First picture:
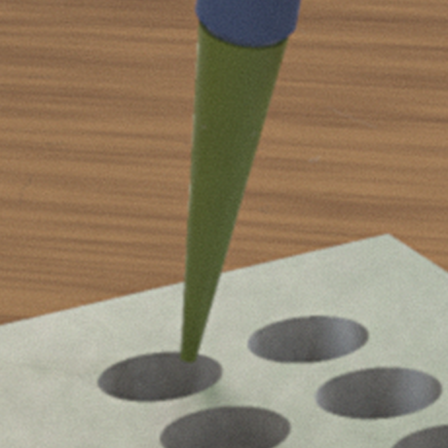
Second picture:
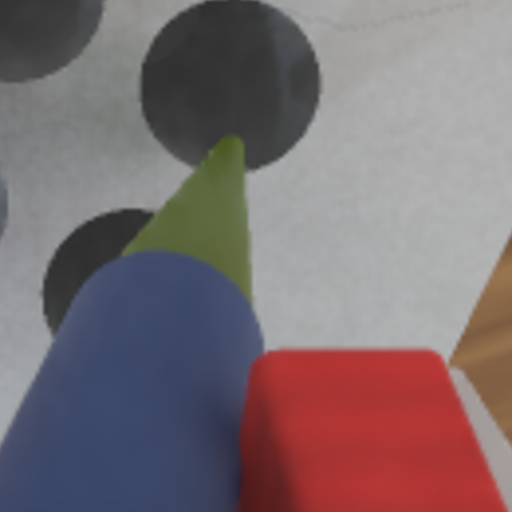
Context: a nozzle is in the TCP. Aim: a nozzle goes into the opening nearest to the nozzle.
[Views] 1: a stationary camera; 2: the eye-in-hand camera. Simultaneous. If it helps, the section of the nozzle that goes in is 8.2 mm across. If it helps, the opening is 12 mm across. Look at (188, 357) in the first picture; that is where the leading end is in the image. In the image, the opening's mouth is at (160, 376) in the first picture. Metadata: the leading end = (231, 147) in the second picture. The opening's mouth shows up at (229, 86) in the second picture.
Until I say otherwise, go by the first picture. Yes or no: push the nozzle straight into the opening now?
No. Tilt the nozzle's tail end 12.9° left and 12.5° away from the camera, pivoting on its leading end. Move the nozzle 0.003 m left and 0.003 m toward the camera. Then guide it straight in.
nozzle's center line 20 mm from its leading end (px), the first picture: (218, 181)
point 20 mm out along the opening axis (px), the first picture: (137, 178)
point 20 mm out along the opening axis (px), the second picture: (314, 162)
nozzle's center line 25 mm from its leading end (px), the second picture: (191, 264)
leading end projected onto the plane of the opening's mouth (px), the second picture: (229, 145)
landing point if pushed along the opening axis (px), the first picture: (188, 361)
